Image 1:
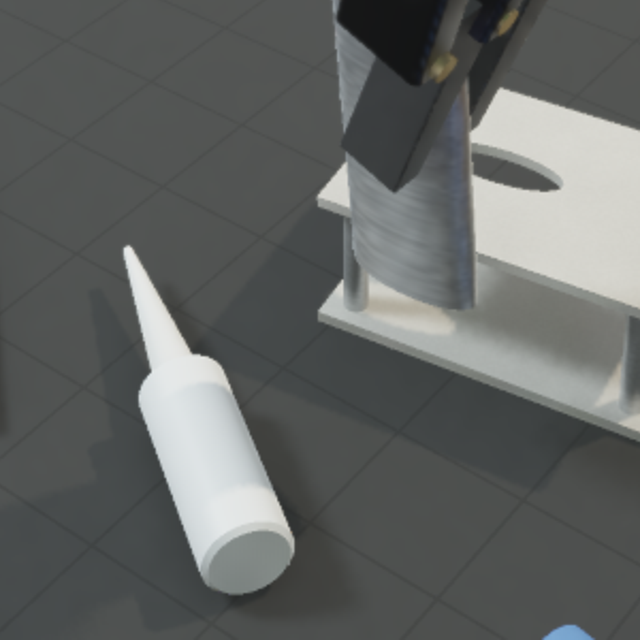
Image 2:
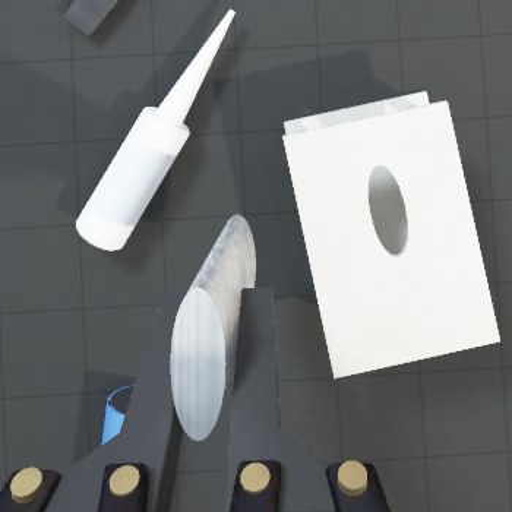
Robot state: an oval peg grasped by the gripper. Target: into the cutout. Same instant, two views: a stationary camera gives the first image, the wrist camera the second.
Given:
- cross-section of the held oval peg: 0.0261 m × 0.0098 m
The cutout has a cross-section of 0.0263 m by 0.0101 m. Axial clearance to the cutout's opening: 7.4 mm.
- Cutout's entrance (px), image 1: (499, 165)
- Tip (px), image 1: (415, 276)
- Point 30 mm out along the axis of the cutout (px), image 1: (505, 37)
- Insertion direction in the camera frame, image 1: [0.02, 0.86, 0.51]
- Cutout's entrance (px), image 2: (388, 211)
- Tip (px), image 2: (237, 264)
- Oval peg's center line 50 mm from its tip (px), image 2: (208, 338)
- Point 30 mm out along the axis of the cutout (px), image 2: (406, 245)
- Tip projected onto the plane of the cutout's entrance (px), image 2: (239, 254)
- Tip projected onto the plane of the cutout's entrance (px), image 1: (414, 308)
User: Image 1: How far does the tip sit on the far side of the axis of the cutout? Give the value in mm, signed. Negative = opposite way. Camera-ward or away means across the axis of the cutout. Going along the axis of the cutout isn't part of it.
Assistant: -40.8
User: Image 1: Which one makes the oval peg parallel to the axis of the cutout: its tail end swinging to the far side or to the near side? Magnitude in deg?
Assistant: 0°
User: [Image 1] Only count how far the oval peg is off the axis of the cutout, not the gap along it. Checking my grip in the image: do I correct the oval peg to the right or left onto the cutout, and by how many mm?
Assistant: Right, 14.5 mm
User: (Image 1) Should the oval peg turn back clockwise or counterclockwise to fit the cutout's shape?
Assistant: counterclockwise
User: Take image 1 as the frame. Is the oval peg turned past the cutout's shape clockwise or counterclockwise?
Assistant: clockwise
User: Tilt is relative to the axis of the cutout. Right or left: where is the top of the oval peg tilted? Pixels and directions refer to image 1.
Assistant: left
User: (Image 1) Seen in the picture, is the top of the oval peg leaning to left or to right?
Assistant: left
